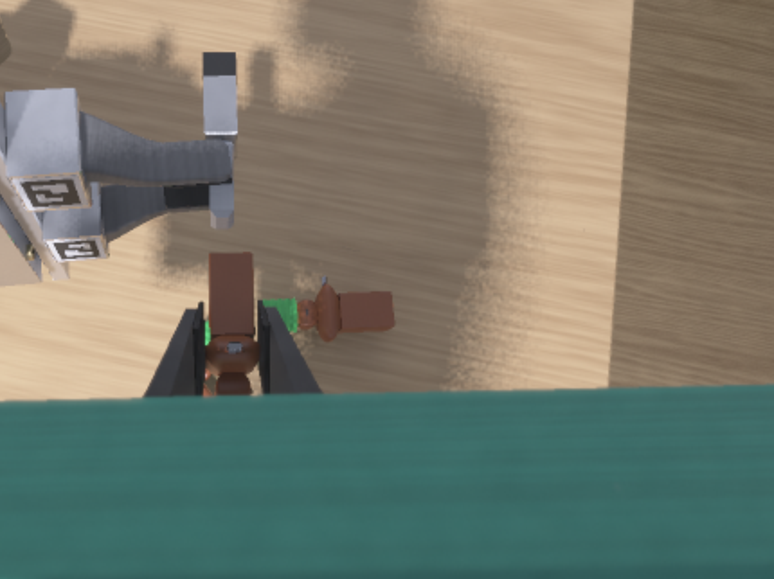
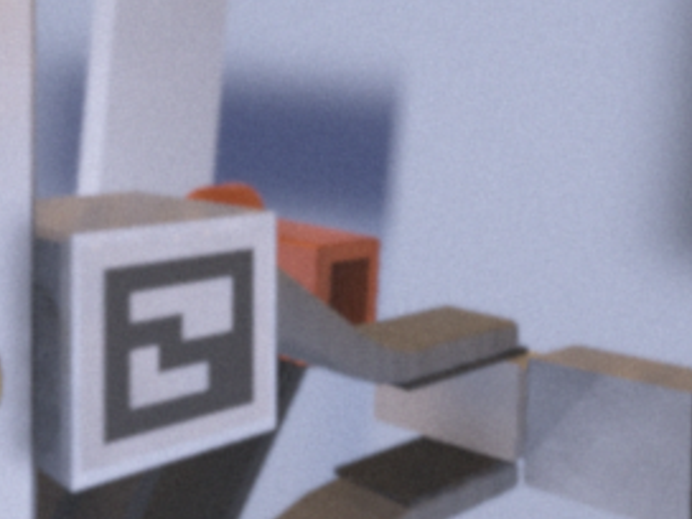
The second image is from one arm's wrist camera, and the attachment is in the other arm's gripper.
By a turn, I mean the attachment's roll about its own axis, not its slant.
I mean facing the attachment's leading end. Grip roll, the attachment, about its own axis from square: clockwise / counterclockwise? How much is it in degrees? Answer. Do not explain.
3° counterclockwise
